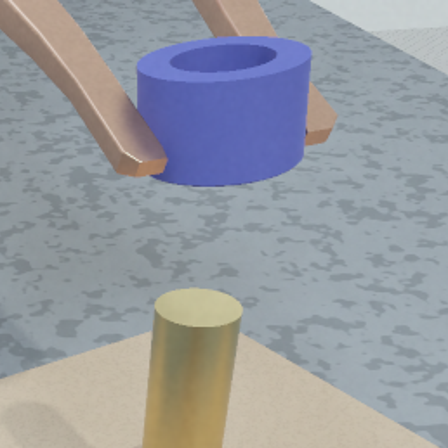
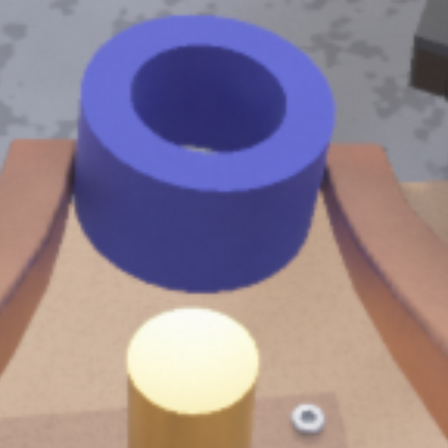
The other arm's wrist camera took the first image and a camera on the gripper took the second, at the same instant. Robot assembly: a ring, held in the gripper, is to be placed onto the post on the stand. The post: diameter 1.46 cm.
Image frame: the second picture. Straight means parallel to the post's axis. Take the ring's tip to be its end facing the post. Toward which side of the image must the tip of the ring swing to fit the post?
Right

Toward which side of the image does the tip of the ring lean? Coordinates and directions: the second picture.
Left

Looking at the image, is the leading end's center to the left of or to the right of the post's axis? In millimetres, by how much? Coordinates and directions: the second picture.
Left, 1 mm

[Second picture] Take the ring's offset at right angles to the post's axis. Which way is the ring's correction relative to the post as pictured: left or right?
Right

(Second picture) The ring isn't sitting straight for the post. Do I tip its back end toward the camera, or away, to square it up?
Away

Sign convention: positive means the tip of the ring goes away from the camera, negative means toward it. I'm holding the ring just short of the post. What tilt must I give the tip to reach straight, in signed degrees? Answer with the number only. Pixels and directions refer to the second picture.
-2.5

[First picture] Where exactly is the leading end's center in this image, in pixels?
(219, 158)

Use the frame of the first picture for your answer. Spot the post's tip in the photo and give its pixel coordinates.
(198, 307)

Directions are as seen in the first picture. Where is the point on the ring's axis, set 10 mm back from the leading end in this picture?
(221, 91)

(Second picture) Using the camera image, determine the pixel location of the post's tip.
(192, 359)

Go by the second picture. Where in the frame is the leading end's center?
(193, 200)

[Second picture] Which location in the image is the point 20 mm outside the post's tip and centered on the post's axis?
(198, 233)

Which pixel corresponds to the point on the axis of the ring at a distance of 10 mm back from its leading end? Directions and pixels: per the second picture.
(203, 130)

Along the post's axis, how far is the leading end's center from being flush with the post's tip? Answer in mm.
25 mm

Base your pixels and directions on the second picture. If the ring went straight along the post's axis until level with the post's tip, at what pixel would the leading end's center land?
(187, 359)

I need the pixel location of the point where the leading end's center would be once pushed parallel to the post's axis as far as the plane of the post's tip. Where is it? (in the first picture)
(201, 306)
